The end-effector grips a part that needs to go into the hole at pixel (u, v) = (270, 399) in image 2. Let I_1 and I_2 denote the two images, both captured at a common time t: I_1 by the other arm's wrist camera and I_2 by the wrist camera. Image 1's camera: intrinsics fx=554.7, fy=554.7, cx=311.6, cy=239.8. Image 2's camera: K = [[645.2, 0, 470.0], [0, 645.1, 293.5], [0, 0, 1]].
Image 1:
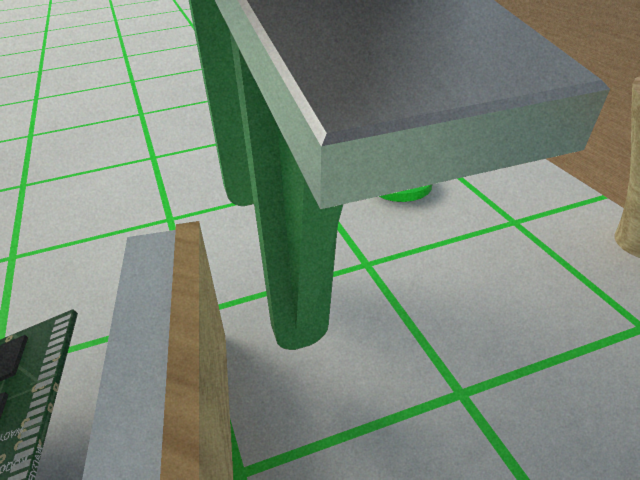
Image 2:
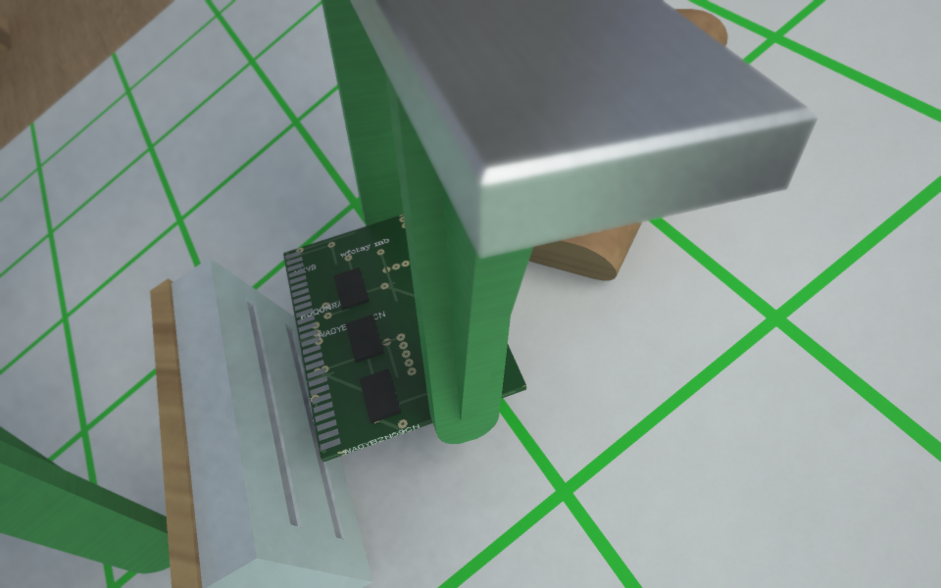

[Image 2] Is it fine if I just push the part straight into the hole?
Not yet. Swing the part's rear end 13 deg up in the image and 13 deg closer to the camera, pivoting on its leading end. Roll it 3 deg counterclockwise, as seen from its rear end. Move the part 6.3 mm down in the image. Then guide it straight in.

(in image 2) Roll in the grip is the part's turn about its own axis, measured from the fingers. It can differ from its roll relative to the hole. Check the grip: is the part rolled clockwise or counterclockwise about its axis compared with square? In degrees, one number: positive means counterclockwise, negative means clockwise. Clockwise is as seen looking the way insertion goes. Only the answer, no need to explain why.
2

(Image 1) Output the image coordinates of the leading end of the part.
(46, 424)

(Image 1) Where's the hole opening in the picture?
(124, 402)

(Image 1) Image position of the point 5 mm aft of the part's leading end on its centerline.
(20, 434)

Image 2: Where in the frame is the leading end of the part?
(300, 344)

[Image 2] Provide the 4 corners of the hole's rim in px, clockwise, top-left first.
(247, 299), (254, 304), (299, 524), (291, 522)

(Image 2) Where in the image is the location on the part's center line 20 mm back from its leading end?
(394, 312)

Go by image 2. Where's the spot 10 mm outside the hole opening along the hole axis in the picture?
(310, 374)

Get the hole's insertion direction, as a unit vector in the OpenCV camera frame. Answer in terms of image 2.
[-0.84, 0.52, 0.13]

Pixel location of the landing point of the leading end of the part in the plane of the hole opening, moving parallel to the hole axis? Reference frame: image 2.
(254, 373)

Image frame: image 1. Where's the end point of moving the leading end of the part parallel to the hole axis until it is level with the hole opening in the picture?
(115, 412)
